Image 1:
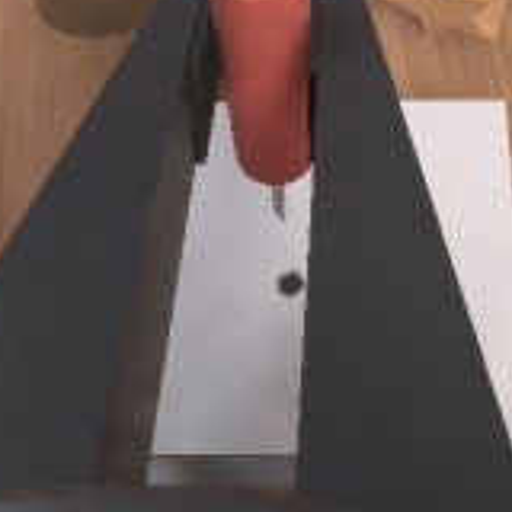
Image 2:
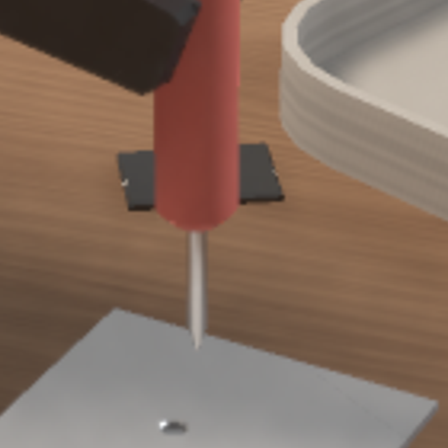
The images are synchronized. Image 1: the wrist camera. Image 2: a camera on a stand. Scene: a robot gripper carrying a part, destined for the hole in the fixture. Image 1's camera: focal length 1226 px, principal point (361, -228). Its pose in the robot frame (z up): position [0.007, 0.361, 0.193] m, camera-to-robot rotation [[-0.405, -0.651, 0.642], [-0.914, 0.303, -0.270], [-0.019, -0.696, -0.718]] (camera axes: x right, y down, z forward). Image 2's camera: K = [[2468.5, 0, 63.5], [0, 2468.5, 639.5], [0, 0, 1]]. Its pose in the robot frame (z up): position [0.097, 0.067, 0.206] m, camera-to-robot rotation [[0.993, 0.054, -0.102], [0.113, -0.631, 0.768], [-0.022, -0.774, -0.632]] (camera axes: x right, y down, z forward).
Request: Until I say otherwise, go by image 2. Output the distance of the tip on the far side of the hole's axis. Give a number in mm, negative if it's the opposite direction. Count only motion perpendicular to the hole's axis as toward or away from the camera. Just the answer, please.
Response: -1.4
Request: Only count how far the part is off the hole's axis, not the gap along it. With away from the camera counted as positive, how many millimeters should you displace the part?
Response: 1.4 mm
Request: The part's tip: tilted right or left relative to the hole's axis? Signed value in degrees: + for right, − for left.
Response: 1
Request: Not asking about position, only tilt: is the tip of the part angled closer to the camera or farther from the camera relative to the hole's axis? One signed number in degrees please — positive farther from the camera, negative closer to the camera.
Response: 1
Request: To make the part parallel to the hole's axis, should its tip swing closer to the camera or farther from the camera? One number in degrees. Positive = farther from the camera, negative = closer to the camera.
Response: -1
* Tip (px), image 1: (284, 220)
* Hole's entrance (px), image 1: (290, 283)
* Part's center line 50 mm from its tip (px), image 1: (263, 23)
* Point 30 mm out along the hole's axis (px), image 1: (275, 188)
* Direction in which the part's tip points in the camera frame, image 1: [0.00, 0.69, 0.72]
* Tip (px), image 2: (197, 349)
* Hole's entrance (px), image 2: (174, 427)
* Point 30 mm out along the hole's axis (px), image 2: (175, 234)
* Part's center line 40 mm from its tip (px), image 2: (196, 74)
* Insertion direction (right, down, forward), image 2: [0.02, 0.77, 0.63]
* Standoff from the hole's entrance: 13.4 mm
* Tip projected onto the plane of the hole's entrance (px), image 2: (196, 433)
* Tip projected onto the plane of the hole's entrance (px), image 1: (290, 260)
